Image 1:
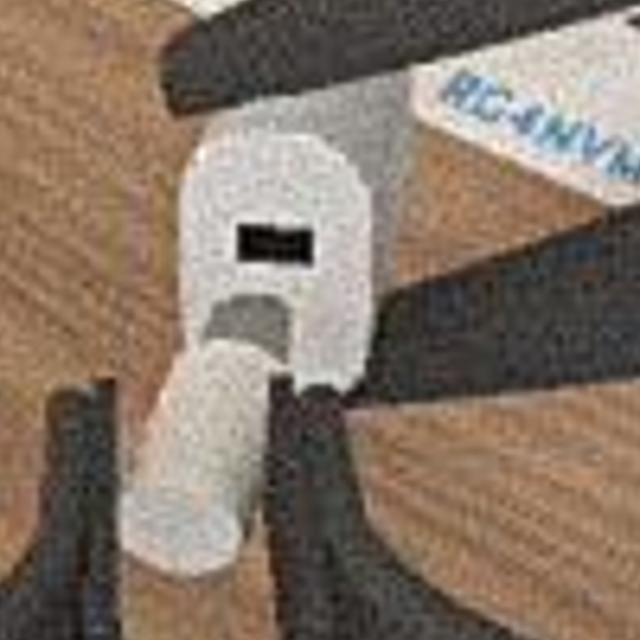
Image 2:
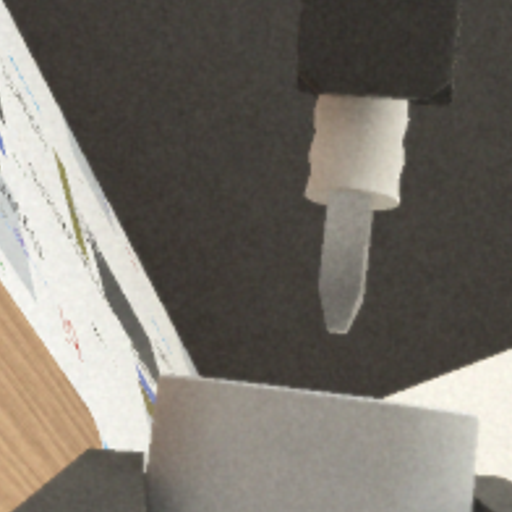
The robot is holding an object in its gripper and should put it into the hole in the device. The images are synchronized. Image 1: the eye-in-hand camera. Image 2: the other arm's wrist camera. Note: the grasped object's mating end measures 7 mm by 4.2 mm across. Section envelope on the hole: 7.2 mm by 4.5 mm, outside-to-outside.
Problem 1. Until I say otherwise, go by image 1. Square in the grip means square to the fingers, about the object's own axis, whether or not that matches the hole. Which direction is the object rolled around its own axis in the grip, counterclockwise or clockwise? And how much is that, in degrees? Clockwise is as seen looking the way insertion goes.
Counterclockwise, 1 deg
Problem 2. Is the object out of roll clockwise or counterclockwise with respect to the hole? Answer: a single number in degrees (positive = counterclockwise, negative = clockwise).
0
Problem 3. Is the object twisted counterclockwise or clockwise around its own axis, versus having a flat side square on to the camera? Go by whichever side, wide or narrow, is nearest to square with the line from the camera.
Counterclockwise
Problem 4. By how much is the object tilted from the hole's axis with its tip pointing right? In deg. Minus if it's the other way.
0
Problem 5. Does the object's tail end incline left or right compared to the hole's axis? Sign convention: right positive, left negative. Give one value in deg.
0
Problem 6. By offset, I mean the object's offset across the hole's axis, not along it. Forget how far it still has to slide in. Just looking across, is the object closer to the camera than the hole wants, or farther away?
farther away
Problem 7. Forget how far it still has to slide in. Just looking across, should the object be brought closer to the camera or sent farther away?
closer
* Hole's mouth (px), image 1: (275, 245)
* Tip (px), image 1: (262, 301)
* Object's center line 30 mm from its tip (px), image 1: (189, 497)
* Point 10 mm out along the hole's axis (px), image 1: (256, 299)
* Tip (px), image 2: (337, 331)
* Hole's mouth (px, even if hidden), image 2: (352, 399)
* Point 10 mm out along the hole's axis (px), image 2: (363, 303)
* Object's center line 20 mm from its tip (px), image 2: (357, 144)
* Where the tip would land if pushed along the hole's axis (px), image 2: (329, 396)
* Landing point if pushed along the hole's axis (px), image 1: (275, 265)
